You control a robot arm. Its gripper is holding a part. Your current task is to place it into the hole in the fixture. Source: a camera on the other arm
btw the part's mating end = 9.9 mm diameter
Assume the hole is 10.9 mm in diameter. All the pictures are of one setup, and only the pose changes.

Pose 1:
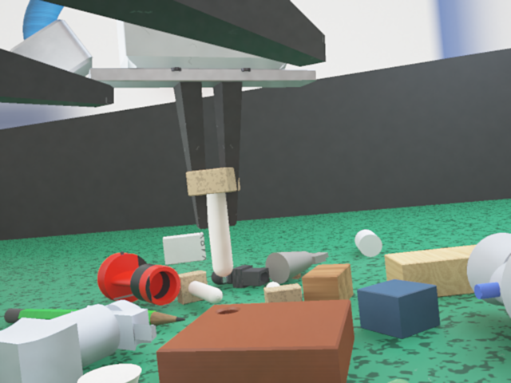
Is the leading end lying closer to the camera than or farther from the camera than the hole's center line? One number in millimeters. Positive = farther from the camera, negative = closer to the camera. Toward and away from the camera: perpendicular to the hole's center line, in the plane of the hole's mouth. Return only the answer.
0
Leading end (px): [224, 276]
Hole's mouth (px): [227, 310]
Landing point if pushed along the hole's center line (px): [227, 310]

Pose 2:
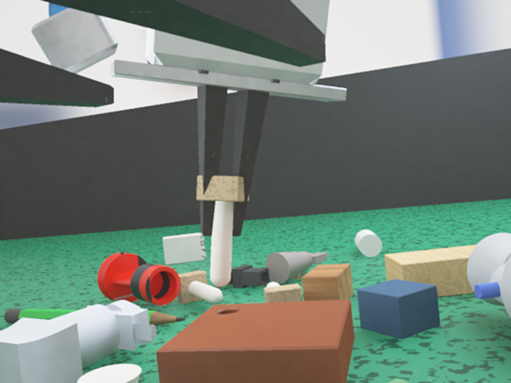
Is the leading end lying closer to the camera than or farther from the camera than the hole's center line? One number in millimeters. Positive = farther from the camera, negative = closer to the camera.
-6
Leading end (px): [220, 286]
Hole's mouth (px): [227, 310]
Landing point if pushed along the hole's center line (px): [223, 314]

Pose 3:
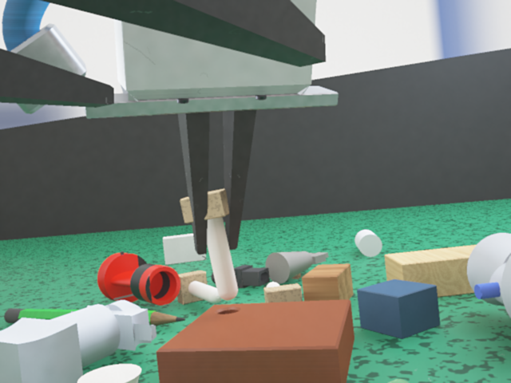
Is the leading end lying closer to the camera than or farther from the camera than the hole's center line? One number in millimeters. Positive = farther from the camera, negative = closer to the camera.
-4
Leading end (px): [229, 299]
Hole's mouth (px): [227, 310]
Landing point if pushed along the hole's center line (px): [231, 312]

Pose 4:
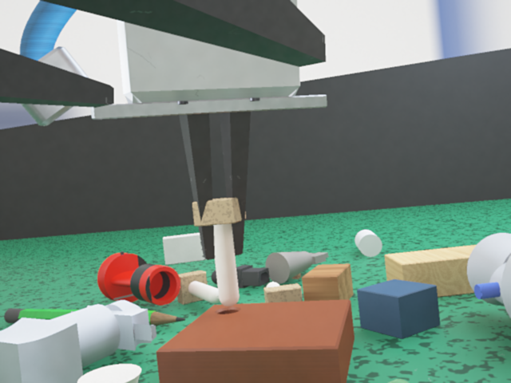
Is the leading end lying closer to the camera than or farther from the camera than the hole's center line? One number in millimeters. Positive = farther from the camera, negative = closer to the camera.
-2
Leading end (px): [230, 306]
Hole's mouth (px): [227, 310]
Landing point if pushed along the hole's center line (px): [230, 311]

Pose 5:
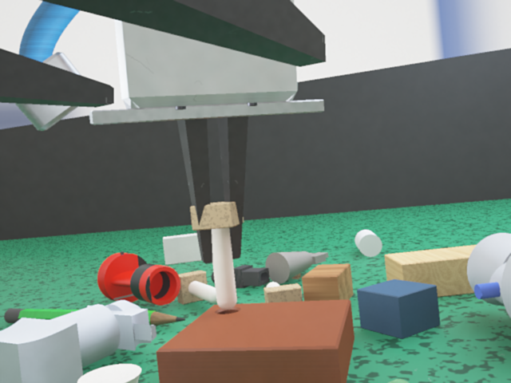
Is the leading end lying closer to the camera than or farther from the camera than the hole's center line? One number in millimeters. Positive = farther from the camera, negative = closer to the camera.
0
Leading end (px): [227, 309]
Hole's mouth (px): [227, 310]
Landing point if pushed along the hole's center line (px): [227, 310]

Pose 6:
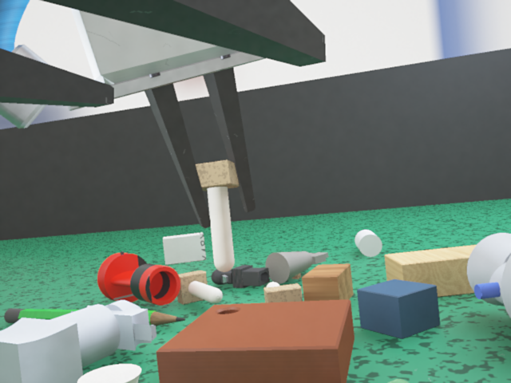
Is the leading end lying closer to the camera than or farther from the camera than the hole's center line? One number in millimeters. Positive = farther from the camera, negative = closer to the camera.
-3
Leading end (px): [225, 271]
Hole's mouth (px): [227, 310]
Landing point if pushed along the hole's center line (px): [229, 311]

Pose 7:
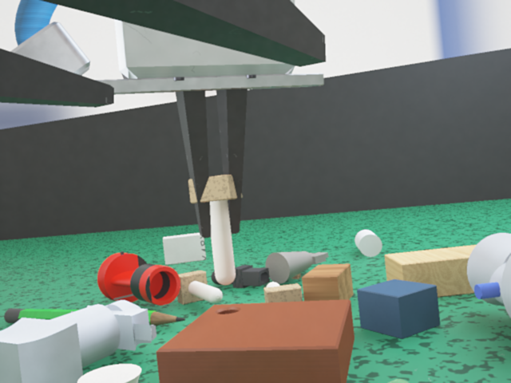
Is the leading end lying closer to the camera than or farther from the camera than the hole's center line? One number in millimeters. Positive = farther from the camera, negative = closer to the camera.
-2
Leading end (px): [226, 284]
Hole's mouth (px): [227, 310]
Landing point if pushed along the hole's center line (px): [229, 311]

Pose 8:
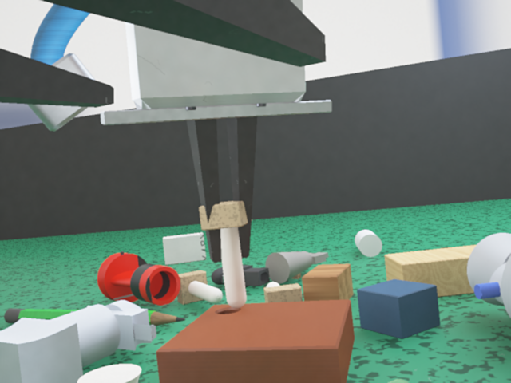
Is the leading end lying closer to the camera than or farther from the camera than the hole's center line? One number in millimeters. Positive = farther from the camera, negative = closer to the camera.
2
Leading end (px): [237, 307]
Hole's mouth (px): [227, 310]
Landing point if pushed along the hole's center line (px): [237, 308]
